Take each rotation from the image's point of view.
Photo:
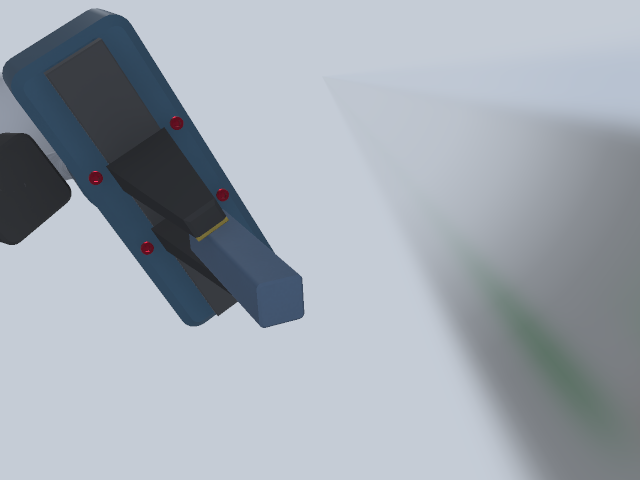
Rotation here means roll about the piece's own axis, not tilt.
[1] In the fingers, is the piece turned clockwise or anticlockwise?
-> Clockwise
